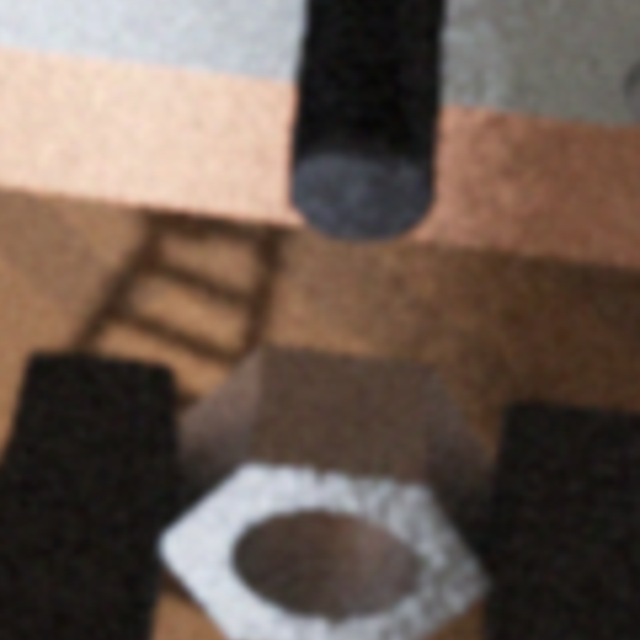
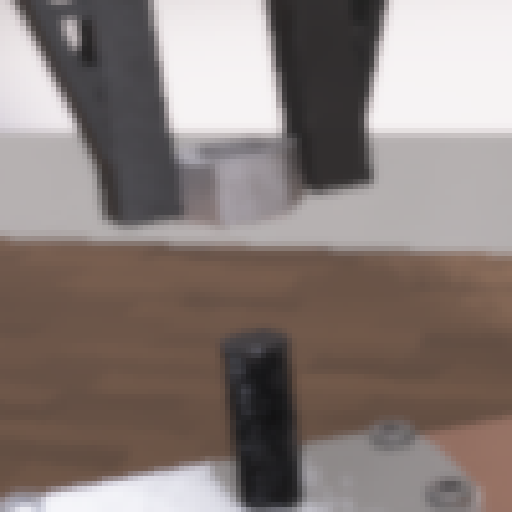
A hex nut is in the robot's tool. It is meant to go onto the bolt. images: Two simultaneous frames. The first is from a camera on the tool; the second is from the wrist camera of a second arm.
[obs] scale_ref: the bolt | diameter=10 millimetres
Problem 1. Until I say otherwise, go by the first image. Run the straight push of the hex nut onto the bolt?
Yes. It's lined up and straight, so slide it straight on.
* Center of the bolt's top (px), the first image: [359, 196]
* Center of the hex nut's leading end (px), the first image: [335, 438]
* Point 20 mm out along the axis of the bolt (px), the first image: [336, 465]
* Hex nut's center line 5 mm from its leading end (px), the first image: [329, 512]
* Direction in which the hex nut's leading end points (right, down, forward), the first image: [0.11, -0.60, 0.79]
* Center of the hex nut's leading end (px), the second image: [239, 211]
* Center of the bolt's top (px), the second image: [254, 339]
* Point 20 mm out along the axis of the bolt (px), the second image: [239, 199]
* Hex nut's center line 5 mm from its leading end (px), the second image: [235, 175]
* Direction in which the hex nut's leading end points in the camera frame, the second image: [0.11, 0.98, 0.18]
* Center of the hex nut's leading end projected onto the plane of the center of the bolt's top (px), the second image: [253, 339]
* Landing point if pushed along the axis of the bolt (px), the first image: [356, 195]
